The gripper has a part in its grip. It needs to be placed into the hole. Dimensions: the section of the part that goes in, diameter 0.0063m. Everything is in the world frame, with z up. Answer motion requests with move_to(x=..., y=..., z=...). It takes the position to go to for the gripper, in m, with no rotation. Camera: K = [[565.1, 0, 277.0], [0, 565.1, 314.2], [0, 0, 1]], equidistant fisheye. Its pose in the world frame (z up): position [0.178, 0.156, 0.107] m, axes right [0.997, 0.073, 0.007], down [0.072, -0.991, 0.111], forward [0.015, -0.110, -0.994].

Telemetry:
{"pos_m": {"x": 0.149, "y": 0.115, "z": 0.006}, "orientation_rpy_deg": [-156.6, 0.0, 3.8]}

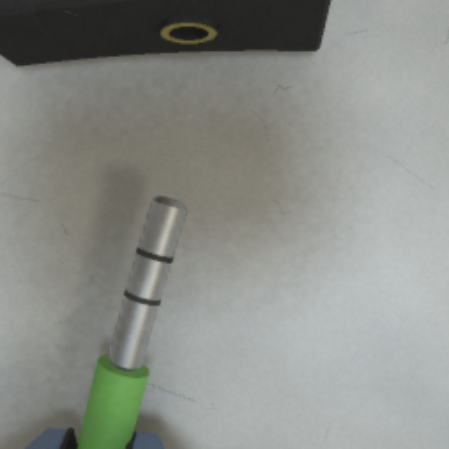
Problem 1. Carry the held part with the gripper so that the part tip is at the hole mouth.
move_to(x=0.149, y=0.143, z=0.007)
